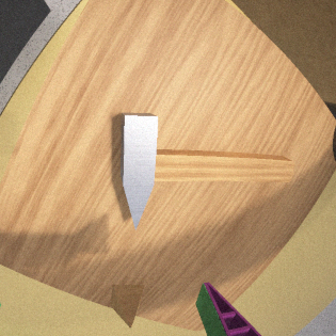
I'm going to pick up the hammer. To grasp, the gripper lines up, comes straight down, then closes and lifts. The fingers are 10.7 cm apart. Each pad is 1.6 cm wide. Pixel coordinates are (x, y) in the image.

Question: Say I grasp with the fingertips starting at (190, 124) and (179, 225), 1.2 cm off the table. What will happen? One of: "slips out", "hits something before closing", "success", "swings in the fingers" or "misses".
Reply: swings in the fingers
